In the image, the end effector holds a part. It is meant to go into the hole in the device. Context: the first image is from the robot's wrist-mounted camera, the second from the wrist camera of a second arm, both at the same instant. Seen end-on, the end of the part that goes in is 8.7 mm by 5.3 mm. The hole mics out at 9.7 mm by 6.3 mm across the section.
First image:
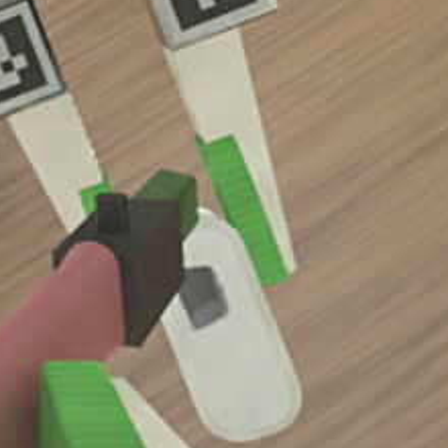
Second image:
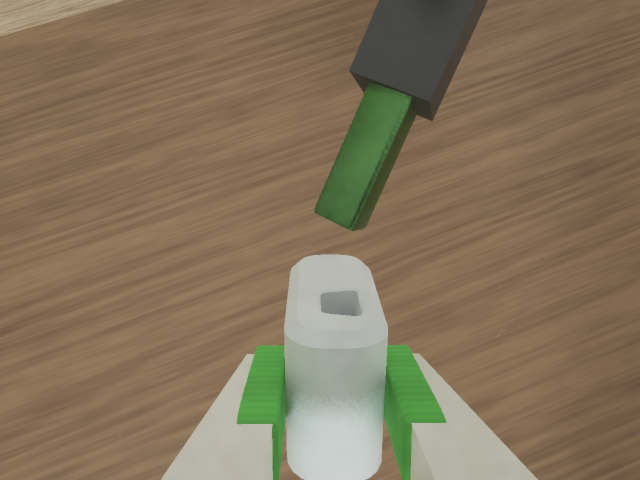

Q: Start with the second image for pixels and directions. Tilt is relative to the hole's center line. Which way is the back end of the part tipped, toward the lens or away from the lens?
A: Away from the lens
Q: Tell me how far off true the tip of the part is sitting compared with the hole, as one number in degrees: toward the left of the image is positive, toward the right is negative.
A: 23°
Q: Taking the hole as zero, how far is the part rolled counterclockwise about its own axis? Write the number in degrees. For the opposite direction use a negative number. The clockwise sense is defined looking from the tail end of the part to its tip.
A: -19
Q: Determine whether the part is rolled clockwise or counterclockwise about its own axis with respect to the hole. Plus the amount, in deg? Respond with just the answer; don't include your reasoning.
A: Clockwise, 19°
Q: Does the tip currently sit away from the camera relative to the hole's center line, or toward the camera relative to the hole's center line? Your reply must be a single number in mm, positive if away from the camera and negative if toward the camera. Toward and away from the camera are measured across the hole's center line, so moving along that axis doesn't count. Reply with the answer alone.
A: -16
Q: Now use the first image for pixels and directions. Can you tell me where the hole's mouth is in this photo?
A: [201, 295]
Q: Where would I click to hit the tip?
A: [179, 198]
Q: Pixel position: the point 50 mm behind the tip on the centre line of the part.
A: [35, 371]
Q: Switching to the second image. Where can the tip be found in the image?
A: [339, 221]
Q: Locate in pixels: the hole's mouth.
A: [340, 301]
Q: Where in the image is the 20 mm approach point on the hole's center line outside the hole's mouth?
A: [342, 177]
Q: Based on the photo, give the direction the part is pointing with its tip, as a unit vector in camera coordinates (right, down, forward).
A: [-0.40, 0.91, 0.14]
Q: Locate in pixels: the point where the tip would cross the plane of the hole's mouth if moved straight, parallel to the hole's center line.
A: [337, 357]
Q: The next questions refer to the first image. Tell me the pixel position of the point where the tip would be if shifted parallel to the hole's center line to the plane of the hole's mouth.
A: [170, 191]
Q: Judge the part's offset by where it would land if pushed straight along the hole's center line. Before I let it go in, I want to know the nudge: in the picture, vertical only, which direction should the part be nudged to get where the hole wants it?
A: Down
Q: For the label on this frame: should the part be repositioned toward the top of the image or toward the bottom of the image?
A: Bottom
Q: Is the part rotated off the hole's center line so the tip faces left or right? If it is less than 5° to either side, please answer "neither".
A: Right
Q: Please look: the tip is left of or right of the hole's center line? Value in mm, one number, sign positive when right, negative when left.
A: -5
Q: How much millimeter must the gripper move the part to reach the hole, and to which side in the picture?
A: 5 mm to the right
